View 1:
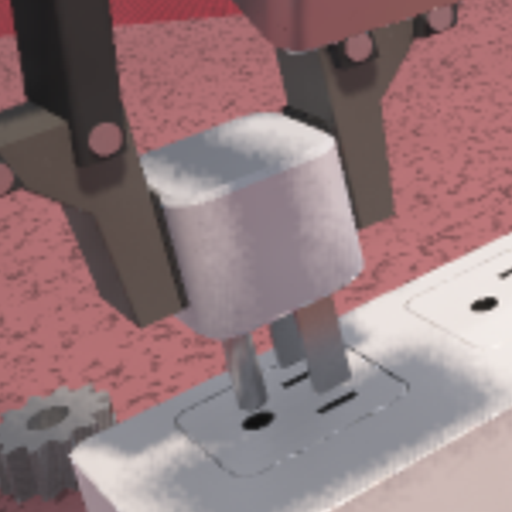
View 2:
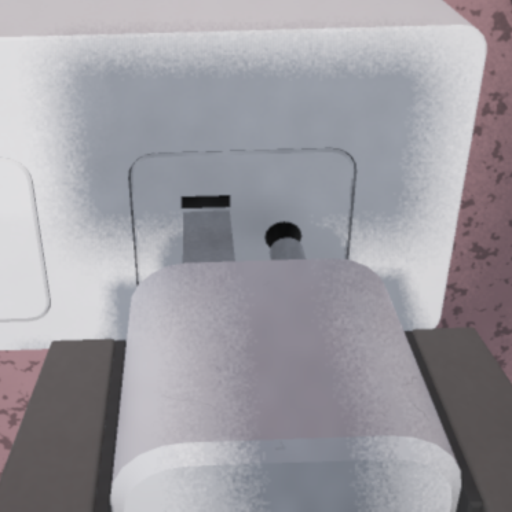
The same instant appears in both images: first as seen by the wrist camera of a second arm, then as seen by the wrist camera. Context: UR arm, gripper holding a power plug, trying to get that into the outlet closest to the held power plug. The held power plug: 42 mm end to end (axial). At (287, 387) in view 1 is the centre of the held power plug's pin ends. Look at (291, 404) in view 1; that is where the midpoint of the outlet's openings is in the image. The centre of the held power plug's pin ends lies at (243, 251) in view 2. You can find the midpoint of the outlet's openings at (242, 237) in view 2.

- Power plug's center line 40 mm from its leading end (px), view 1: (228, 161)
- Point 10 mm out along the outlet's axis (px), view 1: (277, 349)
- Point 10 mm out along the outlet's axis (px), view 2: (248, 285)
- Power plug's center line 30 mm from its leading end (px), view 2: (268, 441)
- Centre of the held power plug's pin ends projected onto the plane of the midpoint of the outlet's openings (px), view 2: (242, 237)
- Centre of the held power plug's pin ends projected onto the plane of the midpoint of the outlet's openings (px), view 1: (291, 404)
